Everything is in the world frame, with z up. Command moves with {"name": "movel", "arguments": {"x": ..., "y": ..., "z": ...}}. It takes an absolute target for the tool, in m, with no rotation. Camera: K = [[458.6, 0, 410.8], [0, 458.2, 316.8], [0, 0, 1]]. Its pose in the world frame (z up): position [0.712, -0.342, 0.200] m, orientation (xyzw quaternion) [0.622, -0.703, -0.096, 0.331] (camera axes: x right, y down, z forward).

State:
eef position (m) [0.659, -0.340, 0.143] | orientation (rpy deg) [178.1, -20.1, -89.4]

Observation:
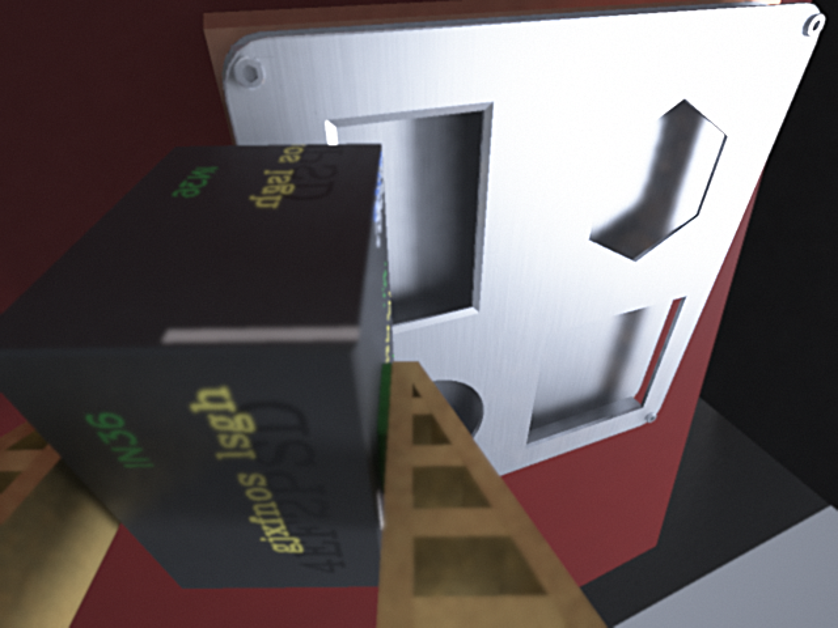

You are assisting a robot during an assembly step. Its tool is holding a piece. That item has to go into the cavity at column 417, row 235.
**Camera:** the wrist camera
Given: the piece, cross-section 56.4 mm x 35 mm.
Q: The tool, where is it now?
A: [0.659, -0.340, 0.143]

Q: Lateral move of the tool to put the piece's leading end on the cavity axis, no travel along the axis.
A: {"name": "movel", "arguments": {"x": 0.655, "y": -0.372, "z": 0.143}}
